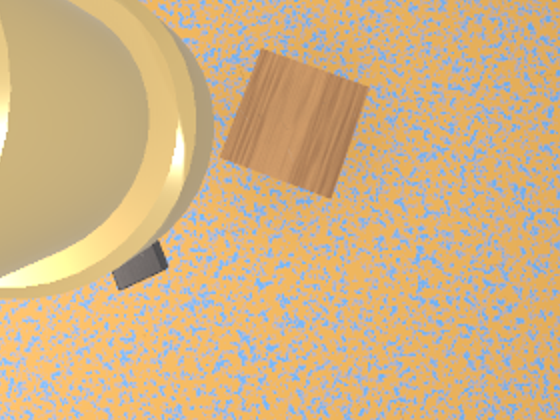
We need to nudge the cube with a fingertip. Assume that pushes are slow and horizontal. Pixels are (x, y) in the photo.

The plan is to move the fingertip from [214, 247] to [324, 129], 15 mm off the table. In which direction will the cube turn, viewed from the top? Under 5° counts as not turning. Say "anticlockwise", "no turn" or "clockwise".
anticlockwise
